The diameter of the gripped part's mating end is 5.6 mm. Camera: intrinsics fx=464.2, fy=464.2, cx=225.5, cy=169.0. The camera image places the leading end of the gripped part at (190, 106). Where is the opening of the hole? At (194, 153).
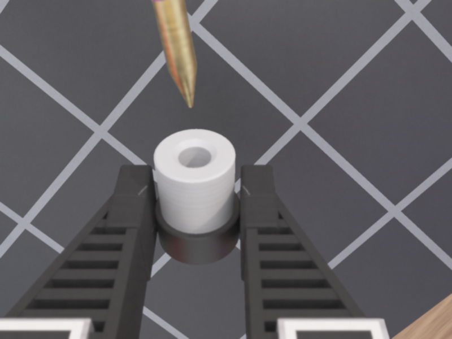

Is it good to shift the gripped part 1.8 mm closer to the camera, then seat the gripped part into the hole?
Not yet. Swing the gripped part's tail end 8° right and 8° closer to the camera, pivoting on its tip. Then make that move, and push it straight in.
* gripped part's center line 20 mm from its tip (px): (169, 6)
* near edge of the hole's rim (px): (195, 164)
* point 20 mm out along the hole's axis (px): (189, 70)
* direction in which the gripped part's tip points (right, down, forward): [0.14, 0.80, 0.58]
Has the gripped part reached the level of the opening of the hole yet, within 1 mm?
no
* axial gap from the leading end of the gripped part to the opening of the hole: 10.7 mm
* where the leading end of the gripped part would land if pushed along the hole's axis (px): (193, 147)
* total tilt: 11°
